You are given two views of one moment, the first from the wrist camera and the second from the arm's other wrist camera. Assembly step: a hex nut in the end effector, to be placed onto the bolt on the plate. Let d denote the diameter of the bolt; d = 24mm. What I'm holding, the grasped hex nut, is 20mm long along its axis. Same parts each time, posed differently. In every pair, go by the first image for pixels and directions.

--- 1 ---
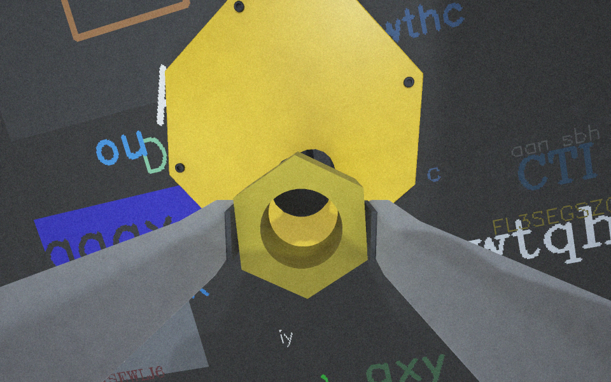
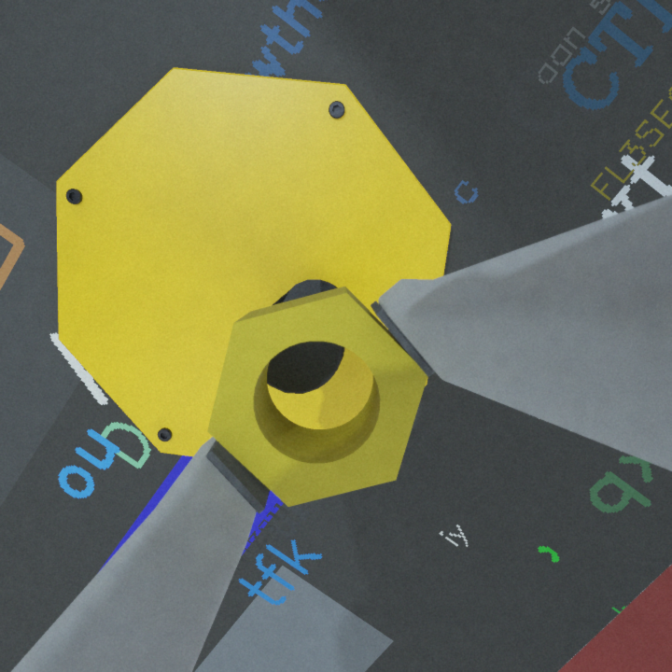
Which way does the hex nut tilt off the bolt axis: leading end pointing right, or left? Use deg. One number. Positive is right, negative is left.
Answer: -5

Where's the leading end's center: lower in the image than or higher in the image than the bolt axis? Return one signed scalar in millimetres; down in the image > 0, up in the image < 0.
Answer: 8.3
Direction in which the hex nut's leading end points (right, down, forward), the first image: [0.00, -0.16, 0.99]

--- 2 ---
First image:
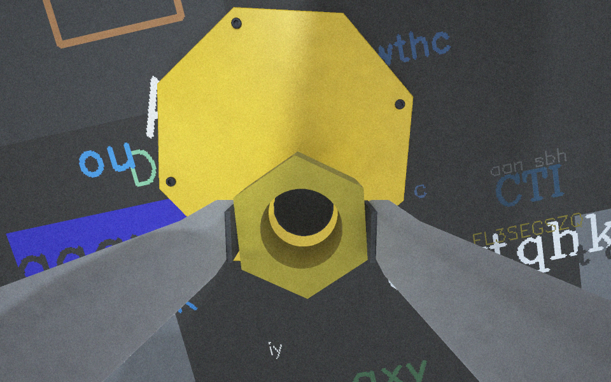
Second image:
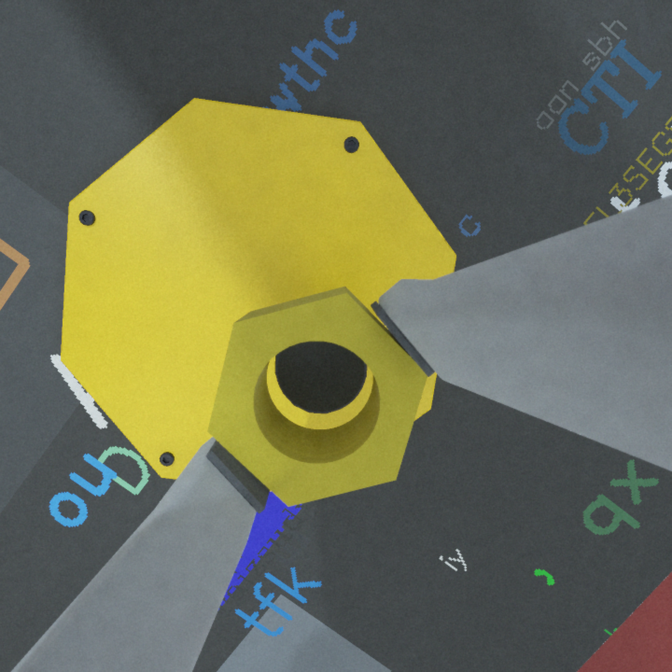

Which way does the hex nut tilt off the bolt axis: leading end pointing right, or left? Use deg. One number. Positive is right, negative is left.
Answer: 0

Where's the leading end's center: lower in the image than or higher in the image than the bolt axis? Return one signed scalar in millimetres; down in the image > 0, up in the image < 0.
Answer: 0.0
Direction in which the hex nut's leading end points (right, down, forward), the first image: [0.00, -0.16, 0.99]

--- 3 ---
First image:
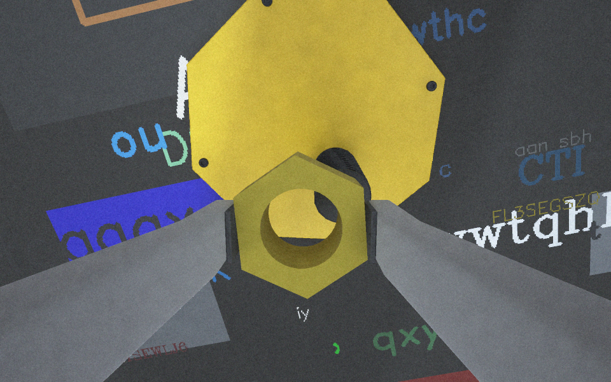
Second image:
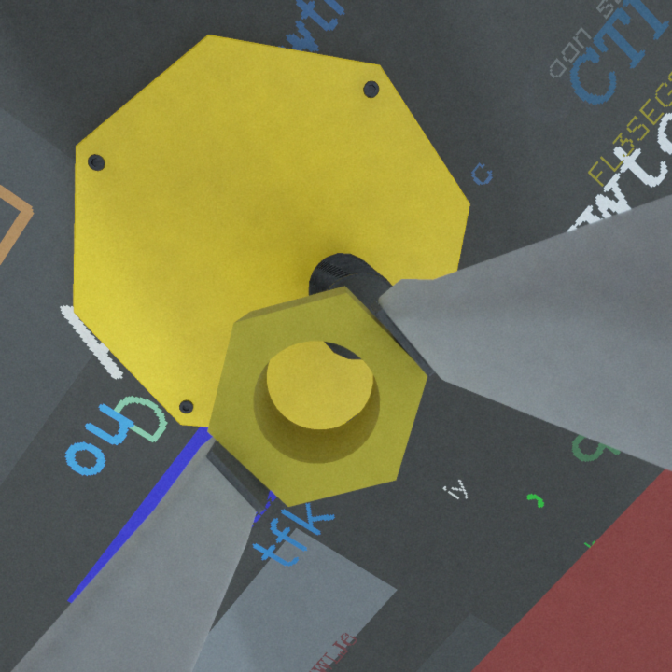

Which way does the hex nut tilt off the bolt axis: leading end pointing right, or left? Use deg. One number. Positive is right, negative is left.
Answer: -1
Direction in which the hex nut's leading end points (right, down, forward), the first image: [0.00, -0.16, 0.99]

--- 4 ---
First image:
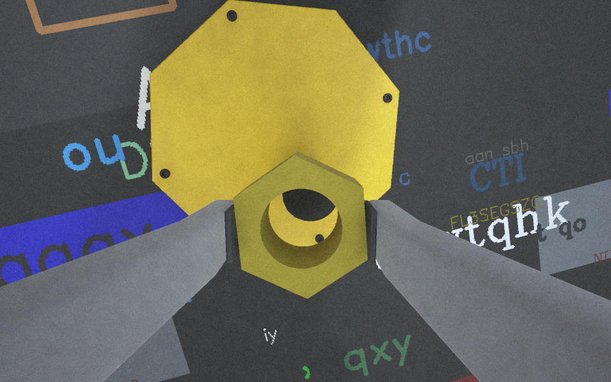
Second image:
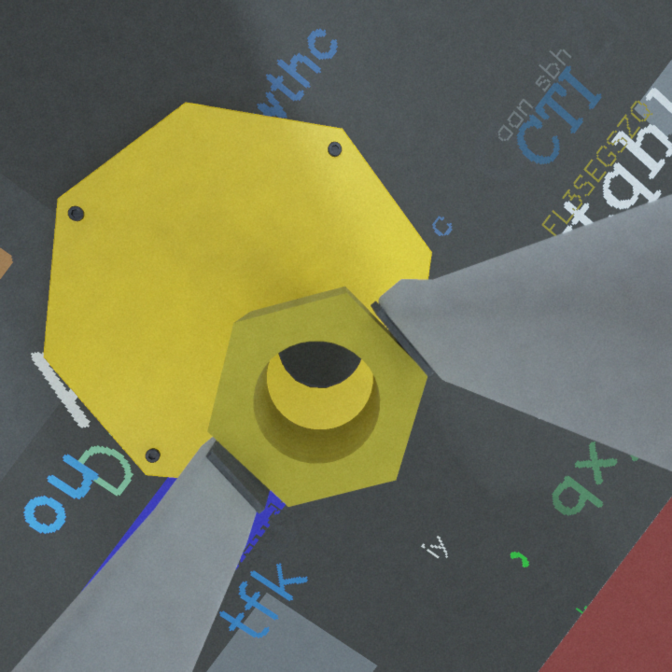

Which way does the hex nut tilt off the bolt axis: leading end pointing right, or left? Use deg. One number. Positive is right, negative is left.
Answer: 7

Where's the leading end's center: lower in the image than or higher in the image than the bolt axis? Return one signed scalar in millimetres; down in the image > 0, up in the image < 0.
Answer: 3.4
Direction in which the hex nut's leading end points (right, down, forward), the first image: [0.00, -0.16, 0.99]

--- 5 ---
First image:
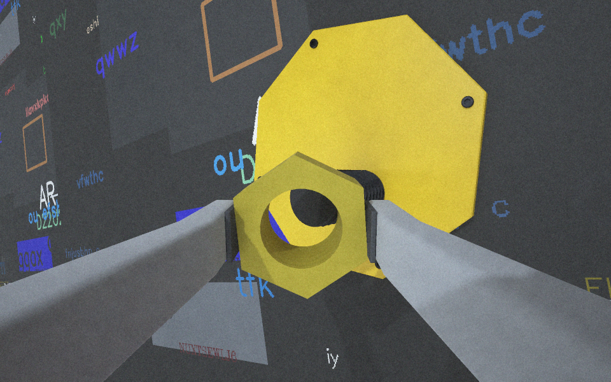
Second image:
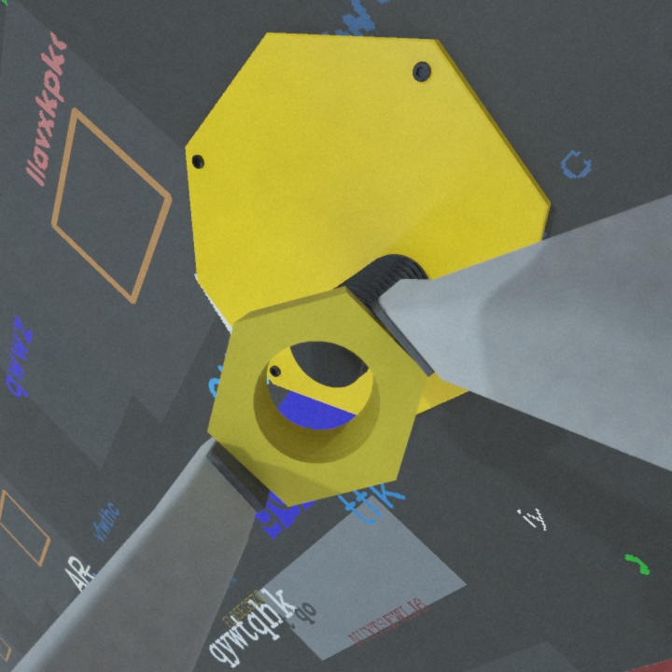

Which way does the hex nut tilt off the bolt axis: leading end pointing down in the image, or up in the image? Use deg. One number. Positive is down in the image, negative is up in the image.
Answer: -12

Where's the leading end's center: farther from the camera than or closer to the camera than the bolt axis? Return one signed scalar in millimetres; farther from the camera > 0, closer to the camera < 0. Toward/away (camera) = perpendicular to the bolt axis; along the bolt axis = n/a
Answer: -4.4
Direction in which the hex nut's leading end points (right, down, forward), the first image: [0.00, -0.16, 0.99]

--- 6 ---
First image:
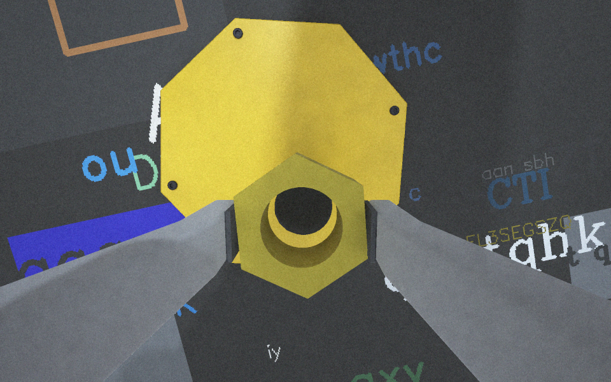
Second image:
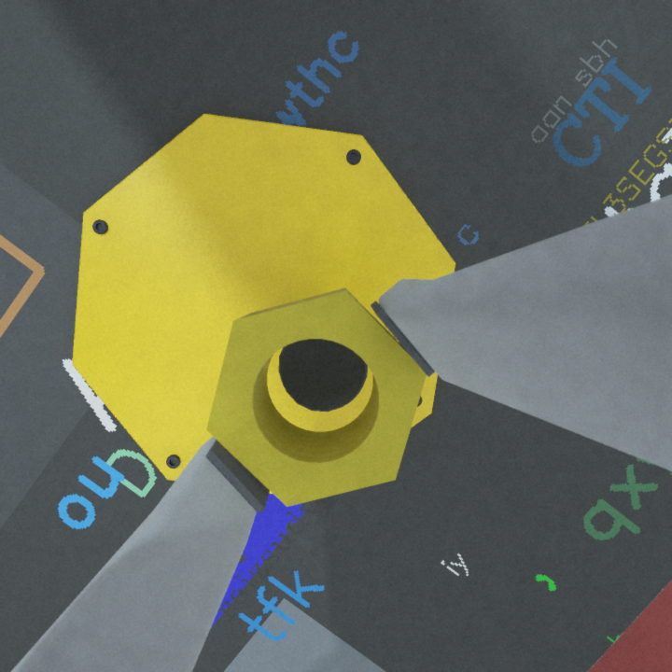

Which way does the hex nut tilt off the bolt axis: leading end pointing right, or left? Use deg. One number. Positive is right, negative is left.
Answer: 0

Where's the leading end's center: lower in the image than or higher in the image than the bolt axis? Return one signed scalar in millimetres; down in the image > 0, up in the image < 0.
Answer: 0.0
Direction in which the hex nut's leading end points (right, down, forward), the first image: [-0.02, -0.12, 0.99]
